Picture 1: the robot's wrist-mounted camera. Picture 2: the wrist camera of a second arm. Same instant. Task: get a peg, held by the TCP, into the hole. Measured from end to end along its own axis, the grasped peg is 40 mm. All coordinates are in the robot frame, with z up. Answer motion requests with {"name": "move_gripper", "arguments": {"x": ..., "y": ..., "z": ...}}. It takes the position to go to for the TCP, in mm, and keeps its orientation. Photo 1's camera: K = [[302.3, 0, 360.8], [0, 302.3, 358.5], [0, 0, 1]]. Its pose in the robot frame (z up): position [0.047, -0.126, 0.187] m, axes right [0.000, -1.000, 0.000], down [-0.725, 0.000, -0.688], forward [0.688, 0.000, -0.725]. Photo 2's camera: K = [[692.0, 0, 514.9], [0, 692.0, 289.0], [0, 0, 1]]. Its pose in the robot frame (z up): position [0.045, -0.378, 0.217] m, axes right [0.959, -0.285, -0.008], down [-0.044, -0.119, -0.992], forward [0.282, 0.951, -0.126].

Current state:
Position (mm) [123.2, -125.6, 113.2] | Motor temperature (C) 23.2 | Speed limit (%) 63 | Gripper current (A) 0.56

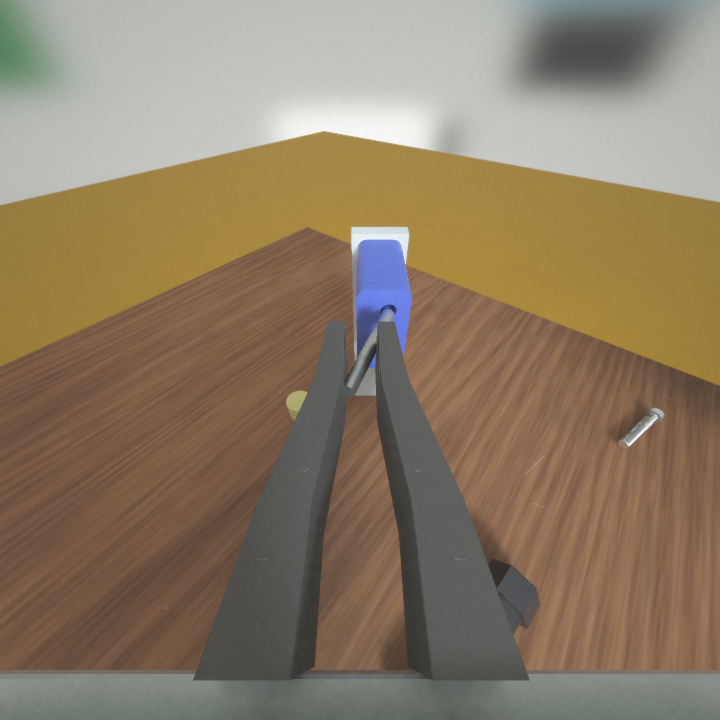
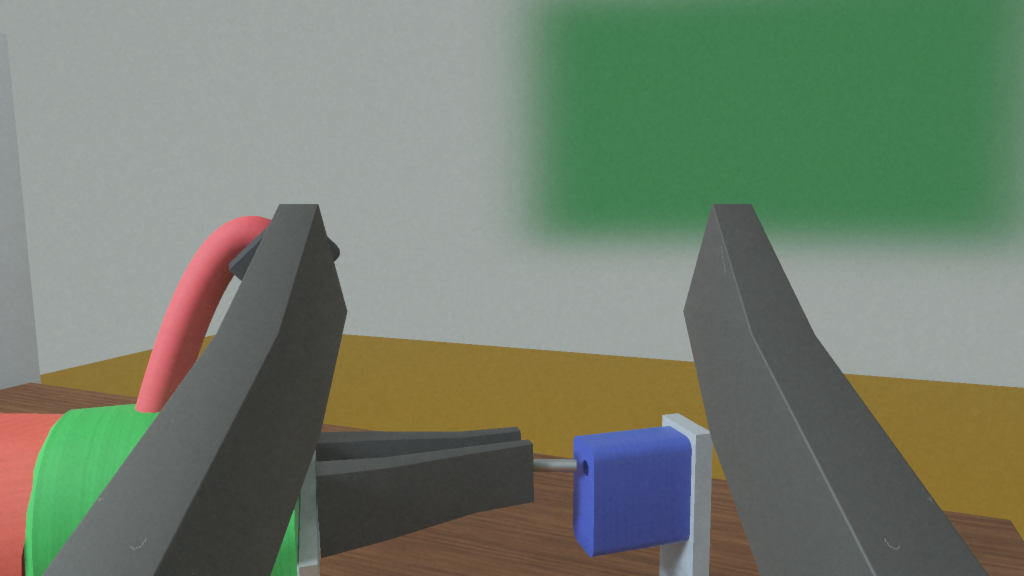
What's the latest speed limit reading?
63%
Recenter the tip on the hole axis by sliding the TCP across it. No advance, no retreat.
{"name": "move_gripper", "arguments": {"x": 123.2, "y": -126.0, "z": 111.9}}
